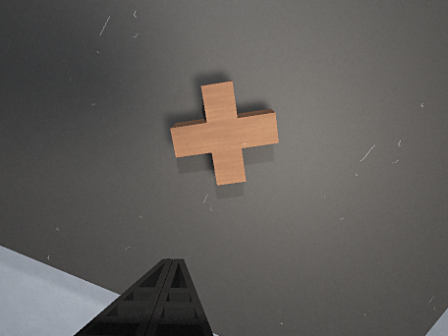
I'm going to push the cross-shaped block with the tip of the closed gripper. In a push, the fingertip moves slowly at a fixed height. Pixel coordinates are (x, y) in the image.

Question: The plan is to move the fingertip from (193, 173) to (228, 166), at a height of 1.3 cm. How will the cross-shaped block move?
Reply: It slides, and turns counterclockwise by about 20° (seen from above).
